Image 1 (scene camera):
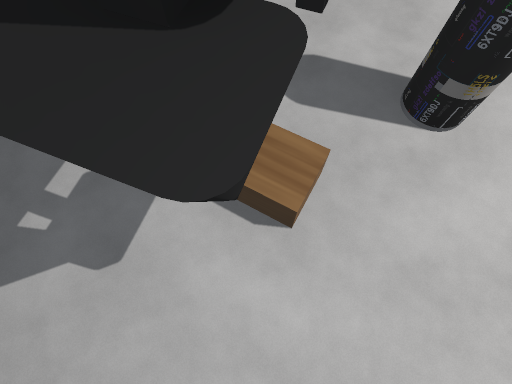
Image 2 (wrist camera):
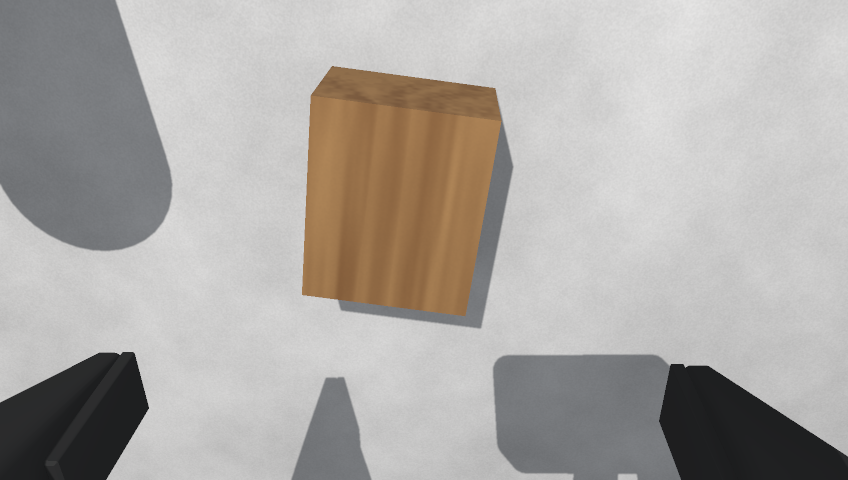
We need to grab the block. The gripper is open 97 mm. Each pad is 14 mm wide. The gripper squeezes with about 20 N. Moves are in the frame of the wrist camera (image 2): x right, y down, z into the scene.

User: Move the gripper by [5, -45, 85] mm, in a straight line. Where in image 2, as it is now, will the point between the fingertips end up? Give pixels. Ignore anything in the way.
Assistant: [423, 183]

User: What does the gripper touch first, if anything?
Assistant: Nothing

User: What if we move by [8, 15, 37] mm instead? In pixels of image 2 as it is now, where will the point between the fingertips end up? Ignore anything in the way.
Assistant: [437, 414]

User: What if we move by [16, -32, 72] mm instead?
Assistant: [460, 222]
